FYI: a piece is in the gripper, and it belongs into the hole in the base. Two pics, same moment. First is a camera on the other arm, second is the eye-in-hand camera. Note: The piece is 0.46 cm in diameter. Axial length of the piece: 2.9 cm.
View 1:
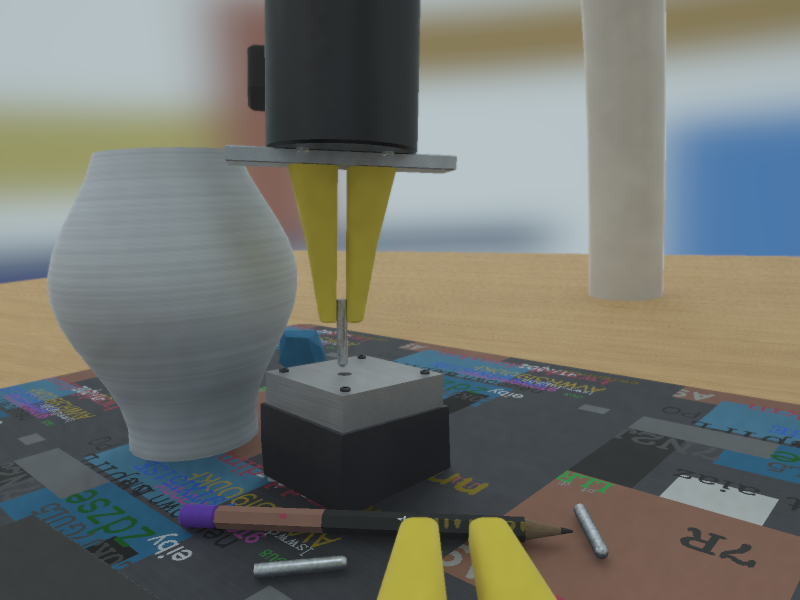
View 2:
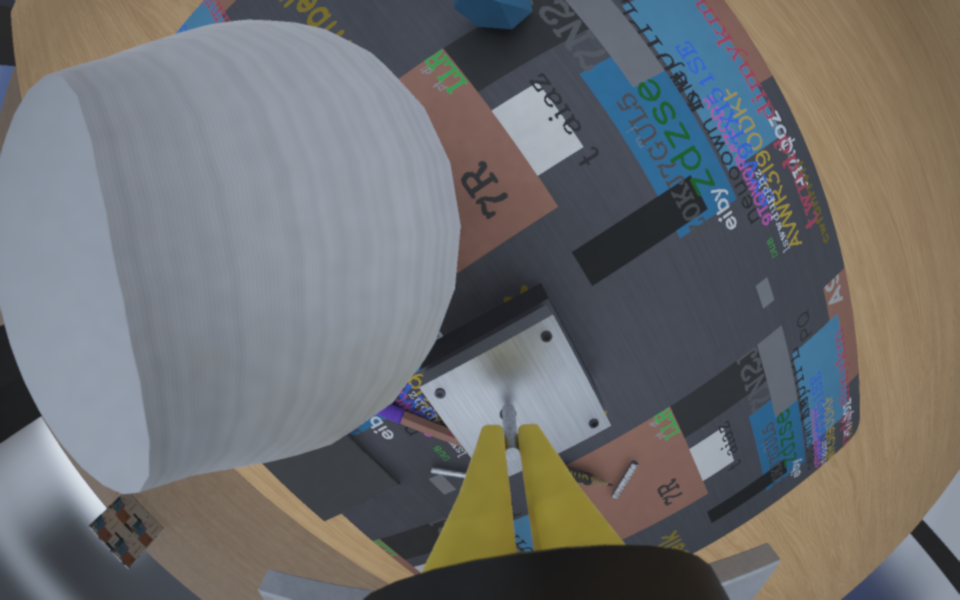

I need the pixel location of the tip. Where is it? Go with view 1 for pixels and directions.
(342, 367)
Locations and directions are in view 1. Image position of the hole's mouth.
(344, 374)
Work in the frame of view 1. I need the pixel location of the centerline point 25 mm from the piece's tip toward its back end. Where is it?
(341, 308)
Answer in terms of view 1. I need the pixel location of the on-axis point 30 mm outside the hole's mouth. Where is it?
(344, 302)
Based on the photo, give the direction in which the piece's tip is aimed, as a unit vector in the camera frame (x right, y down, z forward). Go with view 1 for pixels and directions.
[0.01, 0.99, 0.12]
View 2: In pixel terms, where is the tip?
(508, 406)
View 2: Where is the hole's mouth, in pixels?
(507, 414)
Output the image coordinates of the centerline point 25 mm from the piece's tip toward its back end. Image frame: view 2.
(511, 446)
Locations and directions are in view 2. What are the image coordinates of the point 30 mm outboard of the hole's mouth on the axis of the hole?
(513, 463)
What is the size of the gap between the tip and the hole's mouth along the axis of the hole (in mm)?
2 mm
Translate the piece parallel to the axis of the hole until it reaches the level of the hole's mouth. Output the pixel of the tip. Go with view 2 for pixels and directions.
(507, 403)
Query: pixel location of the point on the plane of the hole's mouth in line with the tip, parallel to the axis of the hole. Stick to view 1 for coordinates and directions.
(342, 371)
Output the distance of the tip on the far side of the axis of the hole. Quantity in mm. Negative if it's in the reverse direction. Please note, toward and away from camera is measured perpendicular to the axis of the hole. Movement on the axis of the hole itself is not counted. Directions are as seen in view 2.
-4
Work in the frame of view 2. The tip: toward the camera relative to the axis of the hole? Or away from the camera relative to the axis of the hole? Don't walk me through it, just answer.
toward
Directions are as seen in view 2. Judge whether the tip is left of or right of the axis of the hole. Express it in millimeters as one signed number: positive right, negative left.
0
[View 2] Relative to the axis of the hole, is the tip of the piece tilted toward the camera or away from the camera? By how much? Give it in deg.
0°
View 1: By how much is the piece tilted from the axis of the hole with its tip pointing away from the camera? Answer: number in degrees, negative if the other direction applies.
0
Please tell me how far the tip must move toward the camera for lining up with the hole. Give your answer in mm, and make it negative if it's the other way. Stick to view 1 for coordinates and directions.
4
